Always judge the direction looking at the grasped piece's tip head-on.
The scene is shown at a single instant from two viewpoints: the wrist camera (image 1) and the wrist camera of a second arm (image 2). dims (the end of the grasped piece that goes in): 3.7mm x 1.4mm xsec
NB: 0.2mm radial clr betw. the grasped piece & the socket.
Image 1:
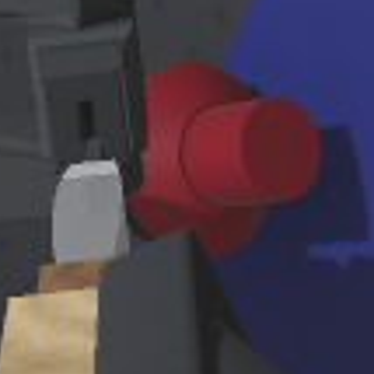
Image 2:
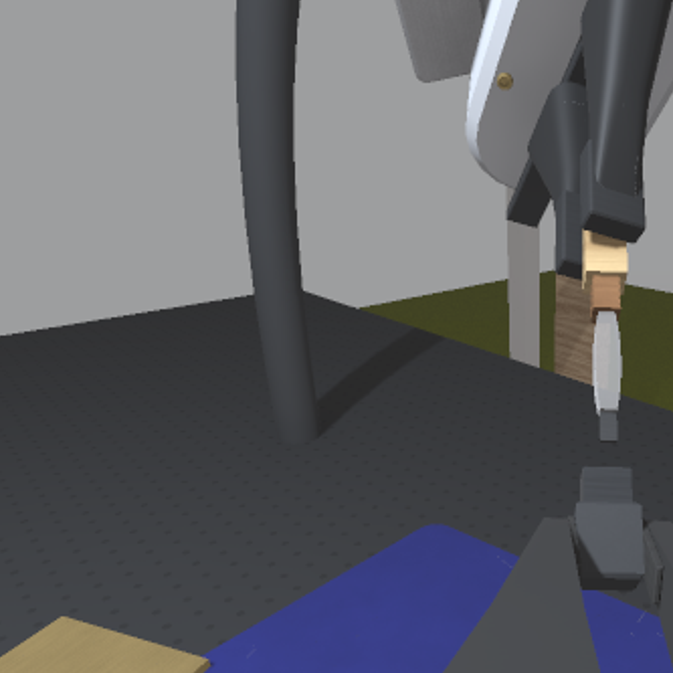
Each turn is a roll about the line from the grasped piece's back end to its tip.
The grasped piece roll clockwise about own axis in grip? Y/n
No
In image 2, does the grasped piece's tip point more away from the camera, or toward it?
Toward
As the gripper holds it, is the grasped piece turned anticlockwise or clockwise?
Anticlockwise
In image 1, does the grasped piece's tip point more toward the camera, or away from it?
Away
